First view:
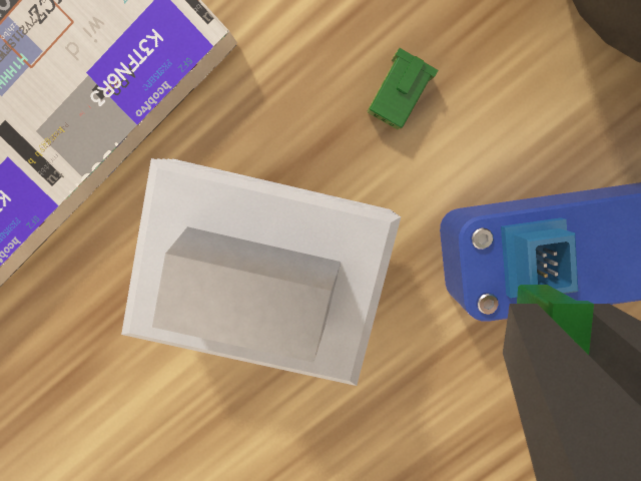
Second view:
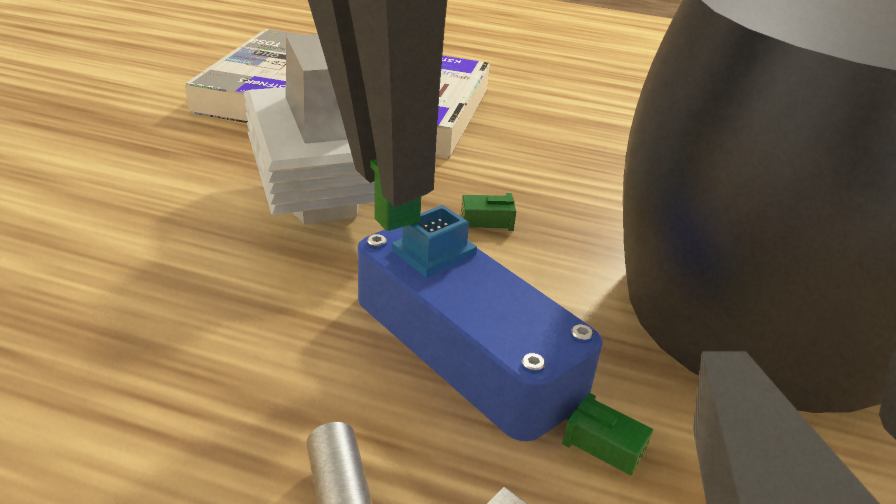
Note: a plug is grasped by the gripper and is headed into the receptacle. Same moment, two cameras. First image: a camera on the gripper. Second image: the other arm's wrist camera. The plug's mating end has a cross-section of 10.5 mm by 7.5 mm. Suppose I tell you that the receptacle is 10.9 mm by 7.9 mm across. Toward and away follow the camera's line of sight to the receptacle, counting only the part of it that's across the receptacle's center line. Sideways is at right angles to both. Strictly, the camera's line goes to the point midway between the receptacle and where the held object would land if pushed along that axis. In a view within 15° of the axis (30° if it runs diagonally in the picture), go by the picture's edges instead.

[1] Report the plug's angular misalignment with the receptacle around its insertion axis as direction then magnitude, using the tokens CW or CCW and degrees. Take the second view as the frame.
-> CW 8.2
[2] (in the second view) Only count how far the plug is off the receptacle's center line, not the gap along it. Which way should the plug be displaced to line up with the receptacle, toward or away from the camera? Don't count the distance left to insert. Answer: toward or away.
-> away
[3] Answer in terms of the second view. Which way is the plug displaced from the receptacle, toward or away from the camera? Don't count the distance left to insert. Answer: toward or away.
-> toward
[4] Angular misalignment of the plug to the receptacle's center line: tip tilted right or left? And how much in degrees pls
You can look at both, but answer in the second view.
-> 0.0 degrees
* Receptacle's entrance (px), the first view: [553, 266]
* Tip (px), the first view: [531, 305]
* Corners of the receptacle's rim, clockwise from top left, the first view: [535, 245], [569, 241], [571, 286], [538, 291]
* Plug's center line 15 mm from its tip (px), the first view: [564, 328]
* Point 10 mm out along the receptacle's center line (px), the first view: [576, 276]
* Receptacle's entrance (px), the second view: [436, 220]
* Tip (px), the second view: [397, 220]
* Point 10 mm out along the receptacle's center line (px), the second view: [438, 188]
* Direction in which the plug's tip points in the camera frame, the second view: [-0.06, 0.82, 0.57]
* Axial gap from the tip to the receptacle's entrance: 0.2 mm
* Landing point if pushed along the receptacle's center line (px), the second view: [397, 220]
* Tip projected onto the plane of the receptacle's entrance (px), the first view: [531, 305]
